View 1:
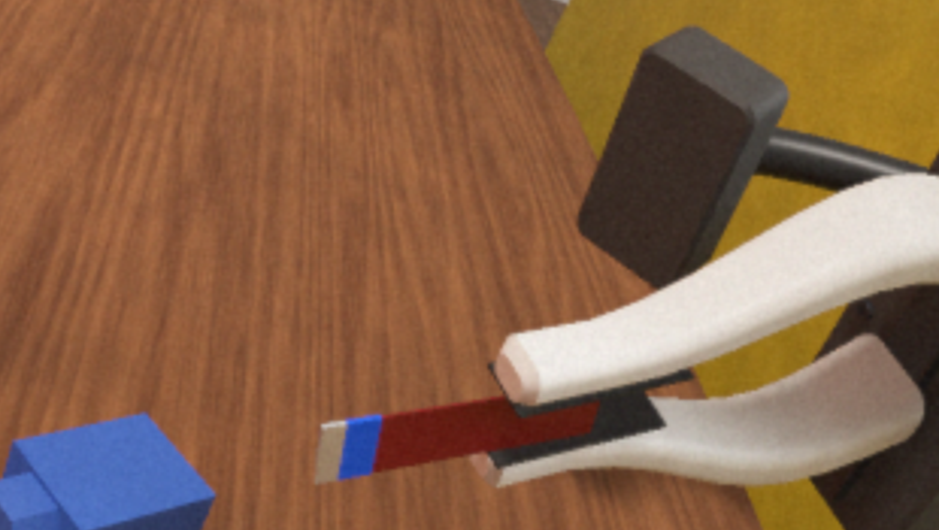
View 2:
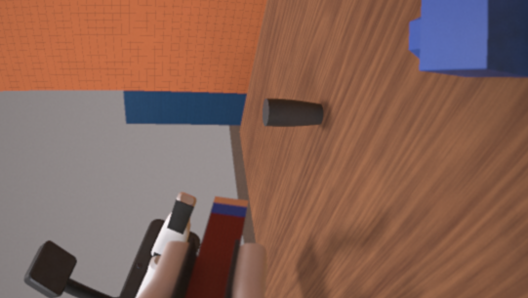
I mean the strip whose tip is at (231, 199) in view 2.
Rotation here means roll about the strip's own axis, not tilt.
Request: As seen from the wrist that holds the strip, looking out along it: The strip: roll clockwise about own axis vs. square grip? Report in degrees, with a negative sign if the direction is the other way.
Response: +8
